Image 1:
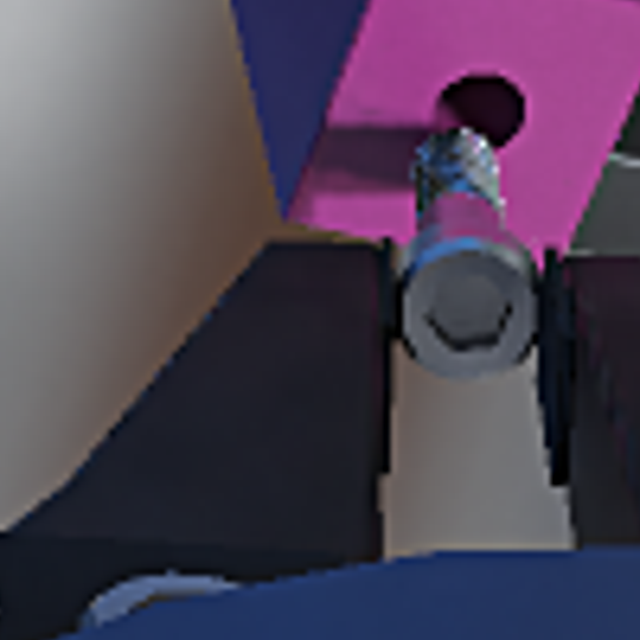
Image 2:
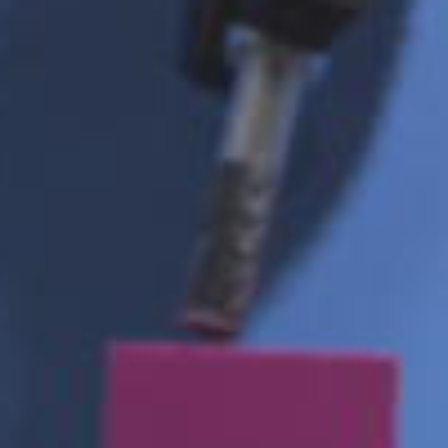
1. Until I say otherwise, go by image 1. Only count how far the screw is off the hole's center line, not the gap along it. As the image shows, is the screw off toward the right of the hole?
No
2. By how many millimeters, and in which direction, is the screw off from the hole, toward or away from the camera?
2 mm away from the camera
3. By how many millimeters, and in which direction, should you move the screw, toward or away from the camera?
2 mm toward the camera
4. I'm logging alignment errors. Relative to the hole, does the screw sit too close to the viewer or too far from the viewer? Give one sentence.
It sits too far from the viewer.
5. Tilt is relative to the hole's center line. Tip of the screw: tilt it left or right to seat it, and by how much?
Left by 4°
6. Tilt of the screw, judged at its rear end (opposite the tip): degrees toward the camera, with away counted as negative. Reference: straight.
18°
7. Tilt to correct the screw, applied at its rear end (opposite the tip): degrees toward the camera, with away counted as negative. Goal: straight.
-18°
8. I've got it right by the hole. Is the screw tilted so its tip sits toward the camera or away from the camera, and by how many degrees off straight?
Tip away from the camera, 18°
